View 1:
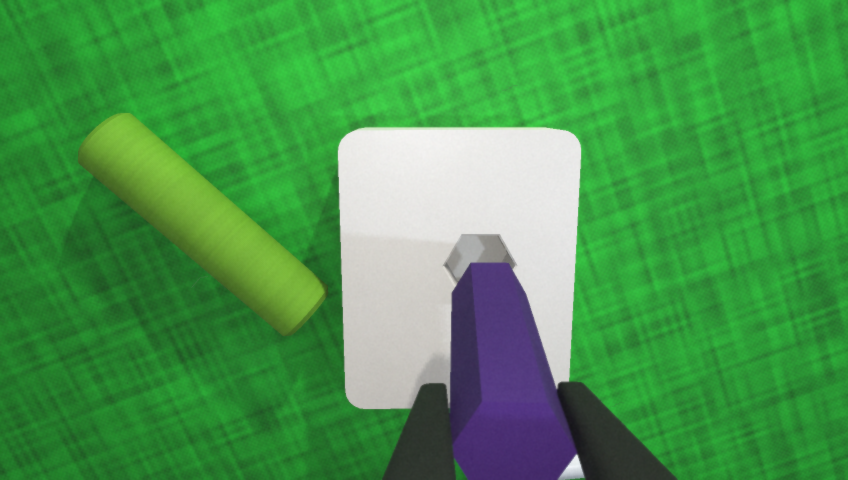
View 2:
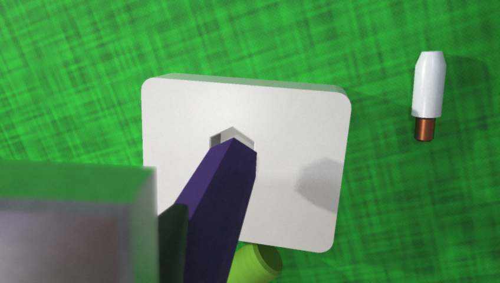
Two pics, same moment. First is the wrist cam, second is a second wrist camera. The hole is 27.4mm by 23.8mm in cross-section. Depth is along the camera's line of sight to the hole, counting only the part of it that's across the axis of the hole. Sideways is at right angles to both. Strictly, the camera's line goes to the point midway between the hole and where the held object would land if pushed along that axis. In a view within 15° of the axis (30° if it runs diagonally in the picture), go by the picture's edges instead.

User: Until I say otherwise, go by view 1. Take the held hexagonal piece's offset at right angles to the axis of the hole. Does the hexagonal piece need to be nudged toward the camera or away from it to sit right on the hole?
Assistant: Toward it

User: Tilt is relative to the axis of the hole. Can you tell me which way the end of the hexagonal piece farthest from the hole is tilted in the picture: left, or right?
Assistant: Left

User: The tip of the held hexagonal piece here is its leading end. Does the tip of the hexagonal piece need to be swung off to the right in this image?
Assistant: No.

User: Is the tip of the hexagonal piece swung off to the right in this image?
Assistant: Yes.
